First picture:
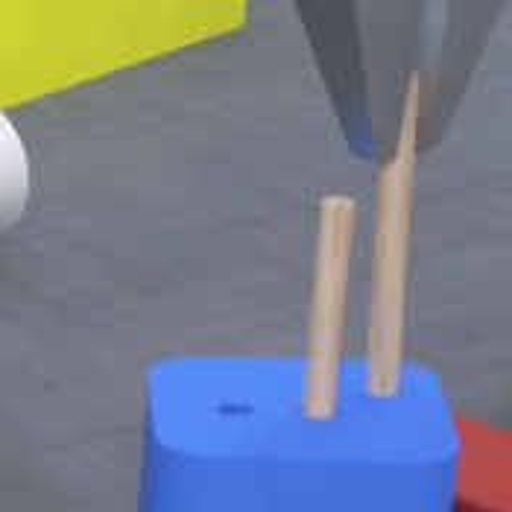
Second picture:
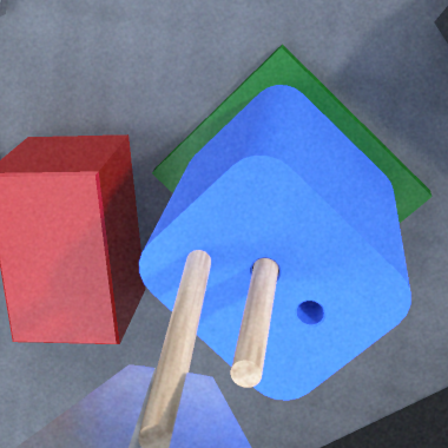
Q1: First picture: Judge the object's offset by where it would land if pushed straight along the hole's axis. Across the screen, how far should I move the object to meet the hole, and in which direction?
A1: 18.8 mm to the left

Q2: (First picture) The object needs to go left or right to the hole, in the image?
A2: Left

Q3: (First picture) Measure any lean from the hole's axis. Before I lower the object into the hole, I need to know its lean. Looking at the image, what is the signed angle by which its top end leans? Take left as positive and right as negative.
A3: 2°

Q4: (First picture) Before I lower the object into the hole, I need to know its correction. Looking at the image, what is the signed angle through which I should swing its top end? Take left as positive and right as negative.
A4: -2°

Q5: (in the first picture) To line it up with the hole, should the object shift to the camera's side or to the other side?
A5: the camera's side

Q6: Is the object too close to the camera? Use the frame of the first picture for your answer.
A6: No.

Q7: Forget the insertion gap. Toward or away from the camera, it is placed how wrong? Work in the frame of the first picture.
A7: Too far away from the camera

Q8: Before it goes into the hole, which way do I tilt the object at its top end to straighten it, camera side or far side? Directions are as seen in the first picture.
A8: Far side

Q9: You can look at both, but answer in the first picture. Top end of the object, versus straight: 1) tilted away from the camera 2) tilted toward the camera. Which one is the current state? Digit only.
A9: 2
